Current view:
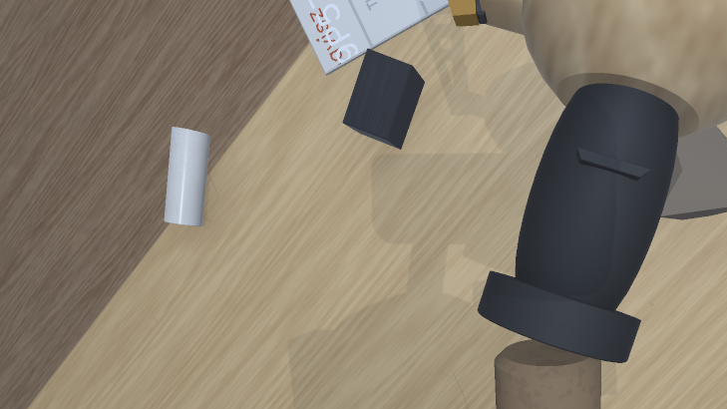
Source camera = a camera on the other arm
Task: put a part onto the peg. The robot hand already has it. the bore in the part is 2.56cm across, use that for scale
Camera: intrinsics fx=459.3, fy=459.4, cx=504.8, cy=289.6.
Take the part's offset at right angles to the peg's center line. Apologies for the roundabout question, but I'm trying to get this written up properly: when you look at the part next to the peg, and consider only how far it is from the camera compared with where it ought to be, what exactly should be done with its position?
Move it farther from the camera
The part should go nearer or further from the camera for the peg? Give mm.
Further, 6.9 mm.
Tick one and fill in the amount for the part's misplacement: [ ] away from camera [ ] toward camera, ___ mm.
Toward camera, 6.9 mm
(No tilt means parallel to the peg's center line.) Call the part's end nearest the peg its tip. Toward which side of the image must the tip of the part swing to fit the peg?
Right
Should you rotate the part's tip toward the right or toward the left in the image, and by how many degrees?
Toward the right, 19.1°
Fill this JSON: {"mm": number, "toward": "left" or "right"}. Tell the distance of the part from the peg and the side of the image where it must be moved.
{"mm": 0.9, "toward": "left"}
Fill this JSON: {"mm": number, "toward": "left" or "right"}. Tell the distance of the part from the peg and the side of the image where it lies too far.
{"mm": 0.9, "toward": "right"}
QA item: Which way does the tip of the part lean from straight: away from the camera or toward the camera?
The tip leans 8.6° toward the camera.
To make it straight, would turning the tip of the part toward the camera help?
No
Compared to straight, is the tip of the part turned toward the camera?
Yes
